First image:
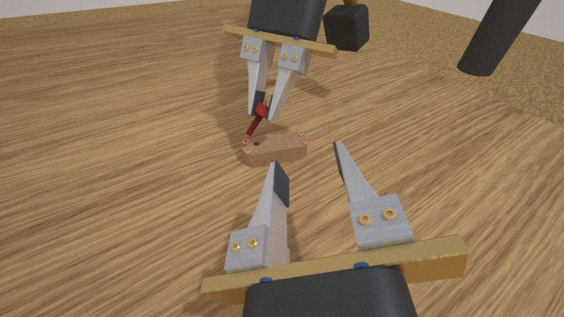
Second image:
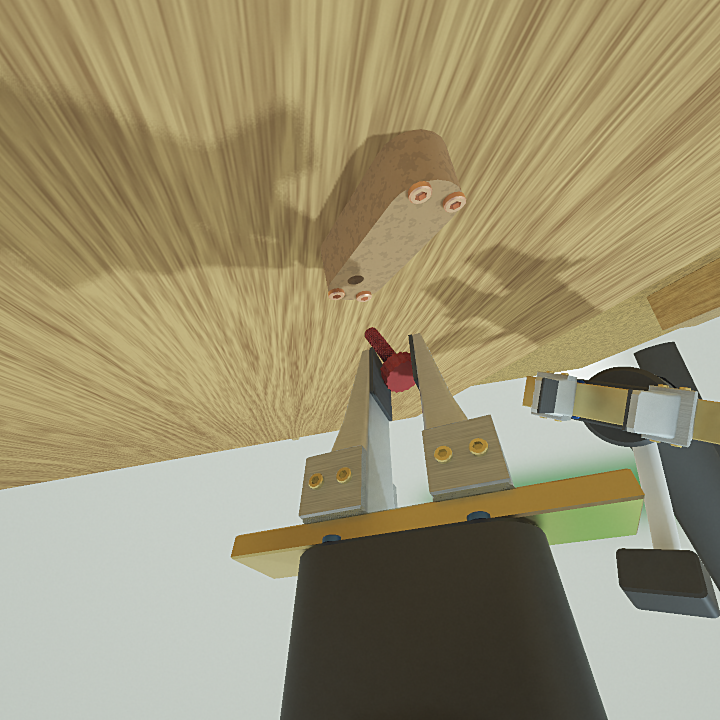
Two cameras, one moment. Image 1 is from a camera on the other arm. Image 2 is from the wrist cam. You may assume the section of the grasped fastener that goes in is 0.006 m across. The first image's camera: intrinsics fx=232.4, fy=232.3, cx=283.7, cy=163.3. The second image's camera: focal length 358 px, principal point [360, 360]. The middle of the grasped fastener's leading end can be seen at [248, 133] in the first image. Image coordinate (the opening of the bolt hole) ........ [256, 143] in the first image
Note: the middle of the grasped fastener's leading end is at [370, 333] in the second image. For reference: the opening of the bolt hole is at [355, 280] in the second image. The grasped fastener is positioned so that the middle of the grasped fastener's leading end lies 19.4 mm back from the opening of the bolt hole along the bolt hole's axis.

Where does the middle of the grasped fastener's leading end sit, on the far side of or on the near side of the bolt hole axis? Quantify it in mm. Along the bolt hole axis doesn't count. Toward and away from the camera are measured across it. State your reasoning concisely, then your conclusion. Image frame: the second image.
The second image: tip at [370, 333], bolt hole at [355, 280]
The first image: tip at [248, 133], bolt hole at [256, 143]
Let g be the gap along the axis, d the offset away from the second image's camera, and s the offset to the right in the second image
s ≈ 1.3 mm
In the second image it looks 22.0 mm out along the axis: 0.87 g + 0.49 d = 22.0
In the first image it looks 9.4 mm out along the axis: 0.75 g - 0.44 d - 0.49 s = 9.4
Solving: g = 19.5 mm, d = 10.4 mm
Final answer: 10.4 mm to the far side

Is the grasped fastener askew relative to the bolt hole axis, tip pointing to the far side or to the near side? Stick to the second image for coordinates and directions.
far side
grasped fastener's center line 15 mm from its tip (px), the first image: [256, 121]
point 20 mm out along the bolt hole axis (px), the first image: [255, 127]
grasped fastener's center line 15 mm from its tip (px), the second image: [386, 353]
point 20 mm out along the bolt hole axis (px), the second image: [365, 325]
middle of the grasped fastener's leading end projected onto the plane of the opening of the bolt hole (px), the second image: [361, 291]
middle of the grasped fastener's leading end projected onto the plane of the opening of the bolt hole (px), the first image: [250, 149]

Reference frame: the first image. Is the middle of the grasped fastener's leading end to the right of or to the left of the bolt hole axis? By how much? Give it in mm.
7.0 mm left
